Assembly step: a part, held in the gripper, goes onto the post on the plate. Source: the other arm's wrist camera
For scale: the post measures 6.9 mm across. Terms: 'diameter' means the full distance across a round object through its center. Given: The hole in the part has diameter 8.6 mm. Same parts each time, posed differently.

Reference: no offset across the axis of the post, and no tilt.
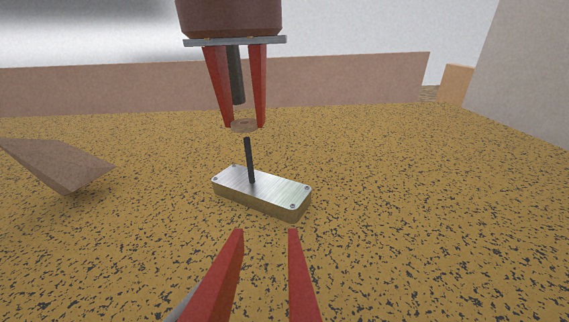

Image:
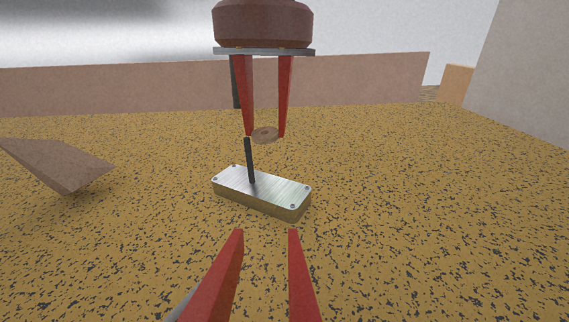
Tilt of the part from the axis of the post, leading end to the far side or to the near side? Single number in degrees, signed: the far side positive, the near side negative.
4.0
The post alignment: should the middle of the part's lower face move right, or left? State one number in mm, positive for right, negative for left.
-19.0
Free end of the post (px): [246, 137]
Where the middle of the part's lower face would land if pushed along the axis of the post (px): [265, 139]
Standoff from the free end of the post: 1.5 mm
